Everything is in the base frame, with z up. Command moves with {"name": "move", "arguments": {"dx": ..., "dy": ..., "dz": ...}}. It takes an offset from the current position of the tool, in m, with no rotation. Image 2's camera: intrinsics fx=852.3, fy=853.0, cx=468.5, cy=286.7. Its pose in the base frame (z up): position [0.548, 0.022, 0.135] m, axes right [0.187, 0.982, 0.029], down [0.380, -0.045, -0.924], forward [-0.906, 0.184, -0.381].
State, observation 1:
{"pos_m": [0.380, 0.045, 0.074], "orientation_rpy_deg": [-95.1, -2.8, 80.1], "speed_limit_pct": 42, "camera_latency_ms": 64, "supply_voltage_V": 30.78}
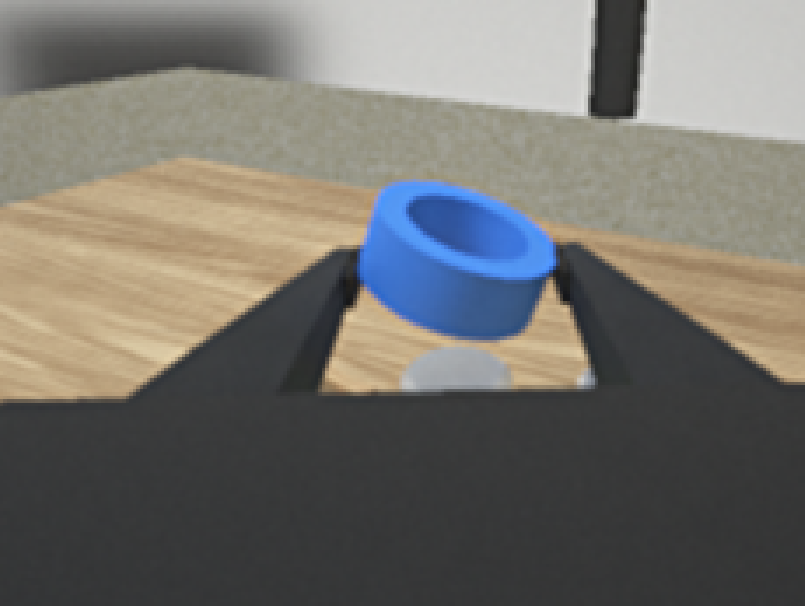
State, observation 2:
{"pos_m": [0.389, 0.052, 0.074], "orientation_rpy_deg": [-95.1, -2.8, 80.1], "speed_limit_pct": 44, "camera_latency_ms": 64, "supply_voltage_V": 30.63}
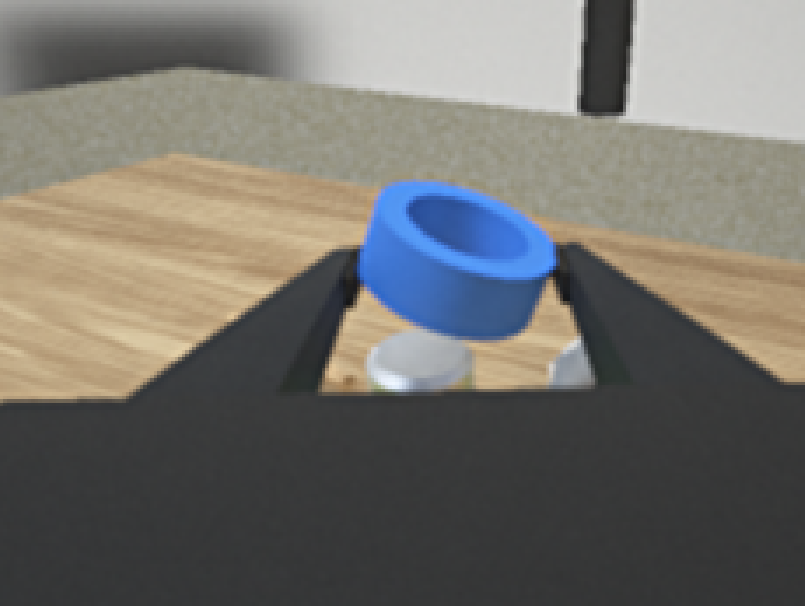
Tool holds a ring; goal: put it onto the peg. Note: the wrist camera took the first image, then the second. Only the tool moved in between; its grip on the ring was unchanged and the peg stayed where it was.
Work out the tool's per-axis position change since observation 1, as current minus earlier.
[0.009, 0.007, 0.000]

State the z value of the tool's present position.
0.074 m
